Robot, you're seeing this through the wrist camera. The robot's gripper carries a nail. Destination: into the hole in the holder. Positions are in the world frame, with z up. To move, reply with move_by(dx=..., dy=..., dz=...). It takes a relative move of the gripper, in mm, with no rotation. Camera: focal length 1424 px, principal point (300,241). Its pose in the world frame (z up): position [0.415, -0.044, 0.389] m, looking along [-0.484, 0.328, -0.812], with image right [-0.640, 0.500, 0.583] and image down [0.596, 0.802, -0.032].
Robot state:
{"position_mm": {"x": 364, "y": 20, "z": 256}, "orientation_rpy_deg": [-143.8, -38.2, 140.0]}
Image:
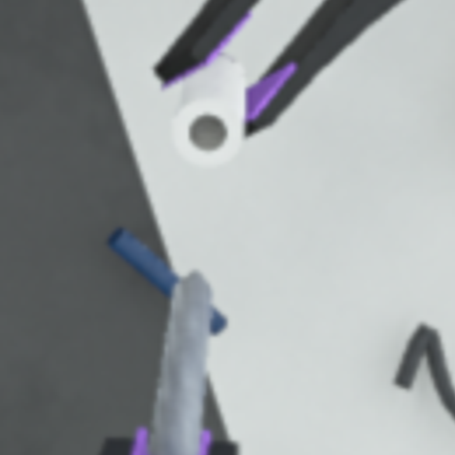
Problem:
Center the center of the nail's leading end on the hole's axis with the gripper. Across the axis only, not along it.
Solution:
move_by(dx=-5, dy=-10, dz=4)
